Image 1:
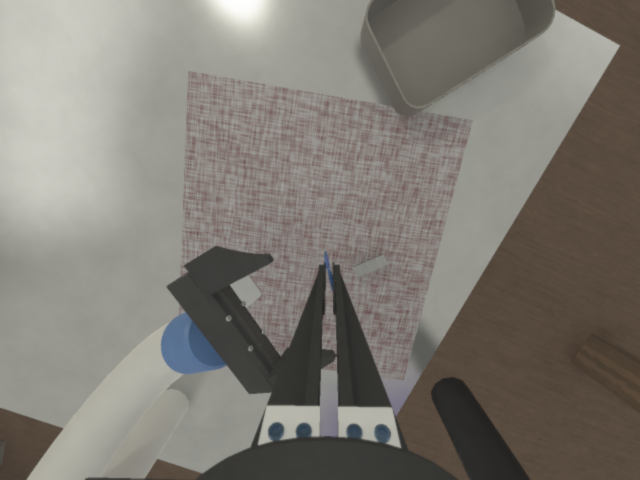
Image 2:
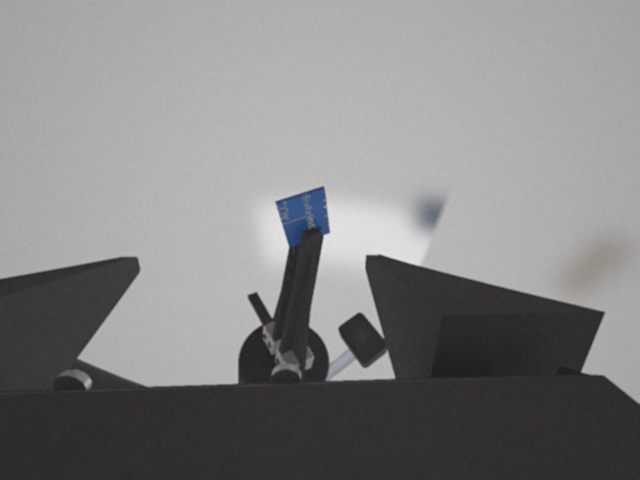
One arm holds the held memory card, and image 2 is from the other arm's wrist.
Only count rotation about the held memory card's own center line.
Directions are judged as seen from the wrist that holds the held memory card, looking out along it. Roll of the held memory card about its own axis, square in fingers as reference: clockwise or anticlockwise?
Anticlockwise
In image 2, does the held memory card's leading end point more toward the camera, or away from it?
Toward
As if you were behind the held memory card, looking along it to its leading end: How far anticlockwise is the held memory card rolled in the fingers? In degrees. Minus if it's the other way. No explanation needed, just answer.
13.2
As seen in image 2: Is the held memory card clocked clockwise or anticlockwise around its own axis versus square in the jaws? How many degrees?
Clockwise, 13.2 degrees
